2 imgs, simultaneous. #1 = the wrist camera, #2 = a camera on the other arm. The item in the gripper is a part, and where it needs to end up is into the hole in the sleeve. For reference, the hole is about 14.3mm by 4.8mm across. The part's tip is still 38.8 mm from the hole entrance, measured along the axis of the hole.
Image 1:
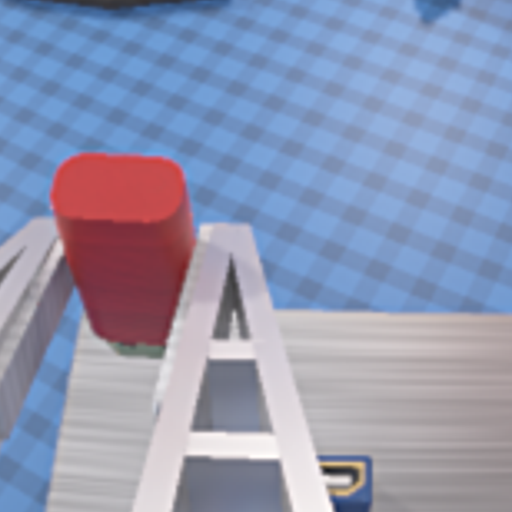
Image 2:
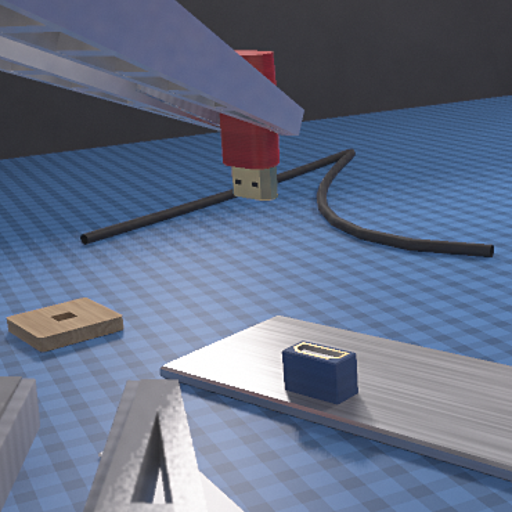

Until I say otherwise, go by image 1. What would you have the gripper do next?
Shift the part 22.2 mm right and 10.4 mm to the near side. Then guide it straight in.
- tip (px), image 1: [154, 345]
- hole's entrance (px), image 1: [319, 477]
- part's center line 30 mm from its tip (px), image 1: [126, 229]
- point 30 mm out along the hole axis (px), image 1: [317, 408]
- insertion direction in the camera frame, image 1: [-0.02, 0.66, 0.75]
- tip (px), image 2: [253, 196]
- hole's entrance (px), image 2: [318, 351]
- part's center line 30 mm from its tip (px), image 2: [246, 86]
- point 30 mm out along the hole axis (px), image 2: [311, 242]
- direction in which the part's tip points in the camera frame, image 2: [0.04, 0.94, 0.32]
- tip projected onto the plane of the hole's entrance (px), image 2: [263, 330]
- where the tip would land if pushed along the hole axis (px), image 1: [187, 447]

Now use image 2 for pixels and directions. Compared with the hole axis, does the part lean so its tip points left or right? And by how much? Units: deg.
left, 1 degree
